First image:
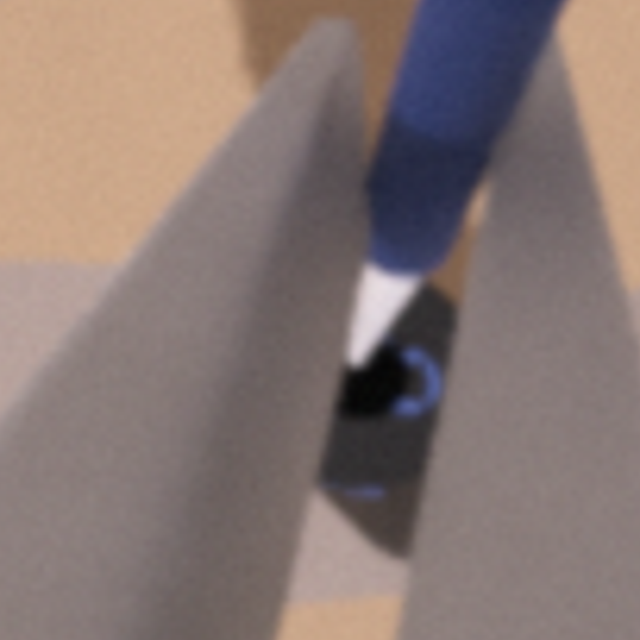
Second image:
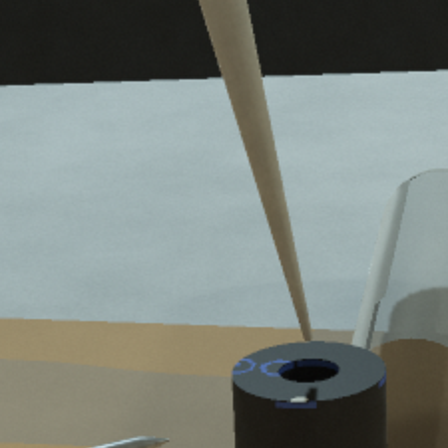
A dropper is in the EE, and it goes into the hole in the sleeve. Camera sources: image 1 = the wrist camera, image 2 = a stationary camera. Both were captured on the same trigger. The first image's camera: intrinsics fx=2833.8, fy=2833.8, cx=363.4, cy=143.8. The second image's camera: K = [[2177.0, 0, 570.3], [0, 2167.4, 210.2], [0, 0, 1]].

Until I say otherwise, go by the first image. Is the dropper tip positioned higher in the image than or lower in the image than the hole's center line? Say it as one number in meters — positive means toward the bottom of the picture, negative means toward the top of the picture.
-0.0006

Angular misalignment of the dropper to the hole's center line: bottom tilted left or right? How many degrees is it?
left, 12°

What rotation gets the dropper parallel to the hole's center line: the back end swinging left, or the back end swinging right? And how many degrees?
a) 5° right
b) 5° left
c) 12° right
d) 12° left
d

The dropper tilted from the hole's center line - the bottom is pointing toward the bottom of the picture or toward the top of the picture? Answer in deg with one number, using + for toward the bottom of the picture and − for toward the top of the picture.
0

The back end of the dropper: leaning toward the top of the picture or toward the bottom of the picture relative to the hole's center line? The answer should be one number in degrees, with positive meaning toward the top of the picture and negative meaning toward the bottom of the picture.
0
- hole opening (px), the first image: (365,375)
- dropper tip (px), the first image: (355,357)
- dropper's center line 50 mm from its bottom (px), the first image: (413,204)
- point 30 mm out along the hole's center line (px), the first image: (308,294)
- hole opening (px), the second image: (308,370)
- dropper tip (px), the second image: (308,339)
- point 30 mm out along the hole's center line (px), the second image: (300,127)
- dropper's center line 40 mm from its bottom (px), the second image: (226,12)
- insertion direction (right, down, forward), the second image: [-0.01, 0.95, 0.32]
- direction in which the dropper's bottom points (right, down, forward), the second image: [0.19, 0.93, 0.31]
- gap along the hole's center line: 0.0042 m
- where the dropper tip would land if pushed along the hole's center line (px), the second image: (310,372)
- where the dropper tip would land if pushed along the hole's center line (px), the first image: (362,367)

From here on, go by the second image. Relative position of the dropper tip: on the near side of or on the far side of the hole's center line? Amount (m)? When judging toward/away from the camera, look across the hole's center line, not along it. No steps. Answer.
near side, 0.0006 m
